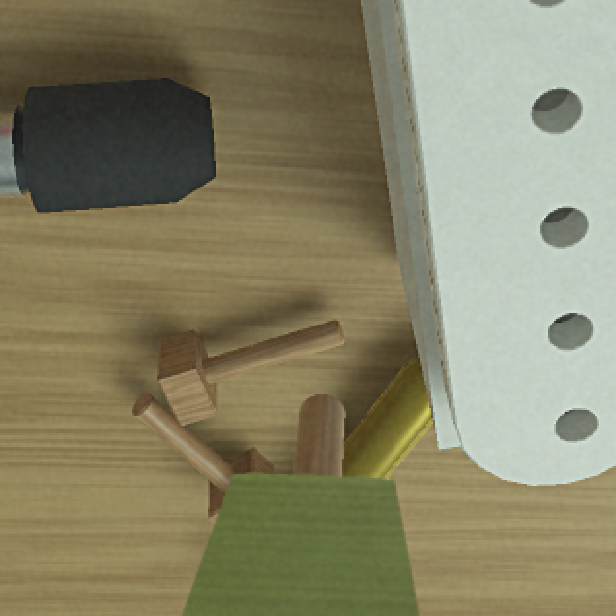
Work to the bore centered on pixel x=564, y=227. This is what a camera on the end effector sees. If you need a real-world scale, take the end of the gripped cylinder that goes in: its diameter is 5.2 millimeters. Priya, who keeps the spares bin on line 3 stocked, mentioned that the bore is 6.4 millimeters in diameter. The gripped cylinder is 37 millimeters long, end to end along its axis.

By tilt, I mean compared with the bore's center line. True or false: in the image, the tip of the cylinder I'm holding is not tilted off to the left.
True
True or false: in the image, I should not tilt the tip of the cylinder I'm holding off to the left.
False
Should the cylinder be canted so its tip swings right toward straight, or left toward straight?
Left
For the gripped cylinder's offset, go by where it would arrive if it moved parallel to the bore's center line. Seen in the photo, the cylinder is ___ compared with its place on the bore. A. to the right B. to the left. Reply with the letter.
B
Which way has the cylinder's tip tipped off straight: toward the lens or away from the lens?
Away from the lens, by 7.7°.
